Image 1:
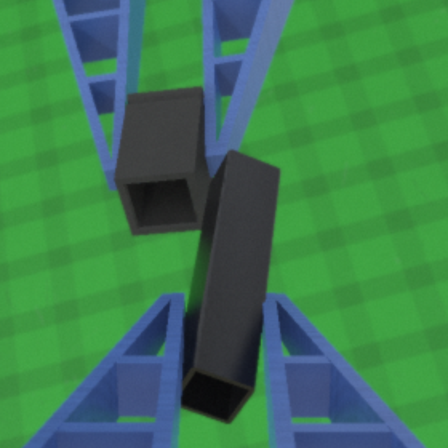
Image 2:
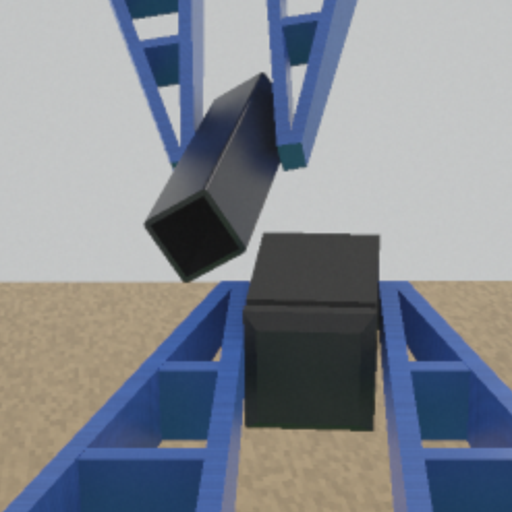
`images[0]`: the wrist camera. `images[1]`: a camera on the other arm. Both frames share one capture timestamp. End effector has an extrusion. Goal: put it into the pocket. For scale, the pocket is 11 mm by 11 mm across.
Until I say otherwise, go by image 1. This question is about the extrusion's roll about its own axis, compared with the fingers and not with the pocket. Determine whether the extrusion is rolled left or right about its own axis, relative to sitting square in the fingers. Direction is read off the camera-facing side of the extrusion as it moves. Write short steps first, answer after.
Across its tip, its midline runs from (218, 167) to (270, 188)
Square in the fingers, that would run from (216, 176) to (273, 180)
So it's rolled about 23° right
Answer: Right
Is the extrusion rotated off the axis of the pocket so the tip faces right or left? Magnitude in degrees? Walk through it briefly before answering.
Tip at (244, 178)
30 mm back along its center line: (225, 302)
If it were straight, that would be at (238, 307)
The difference has a component of 13.0 px left
At about 6.35 px/mm, that's 13.0 / 6.35 = 2.0 mm
Its back end leans asin(2.0 / 30) = 4° that way, so its tip points right
Answer: 4° right
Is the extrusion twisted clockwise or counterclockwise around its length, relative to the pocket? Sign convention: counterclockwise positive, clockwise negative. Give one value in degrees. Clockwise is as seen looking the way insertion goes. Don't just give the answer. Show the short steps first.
Across its tip, its midline runs from (218, 167) to (270, 188)
Matched to the pocket, that would run from (216, 179) to (272, 176)
So it's rolled about 32° clockwise
Answer: -32
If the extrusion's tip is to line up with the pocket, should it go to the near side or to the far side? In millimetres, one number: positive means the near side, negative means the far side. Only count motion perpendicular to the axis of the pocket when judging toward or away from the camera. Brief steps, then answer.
Image 1: tip at (244, 178), pocket at (162, 204)
Image 2: tip at (194, 237), pocket at (321, 286)
Let g be the gap along the axis, d the offset away from image 1's camera, and s the offset to the right in image 1
s ≈ 14.3 mm
In image 1 it looks -6.4 mm out along the axis: 0.7 g + 0.71 d - 0.04 s = -6.4
In image 2 it looks 4.0 mm out along the axis: 0.4 g - 0.86 d - 0.33 s = 4.0
Solving: g = 1.3 mm, d = -9.5 mm
Answer: -9.5
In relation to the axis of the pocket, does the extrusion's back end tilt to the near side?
Yes
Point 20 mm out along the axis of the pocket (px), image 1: (152, 286)
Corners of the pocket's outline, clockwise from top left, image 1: (126, 185), (186, 180), (197, 223), (139, 228)
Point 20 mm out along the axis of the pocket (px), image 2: (329, 230)
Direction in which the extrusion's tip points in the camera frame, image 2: [-0.12, 0.42, -0.90]
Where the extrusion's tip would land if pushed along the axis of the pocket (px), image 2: (193, 241)
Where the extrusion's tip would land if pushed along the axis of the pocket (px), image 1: (245, 172)
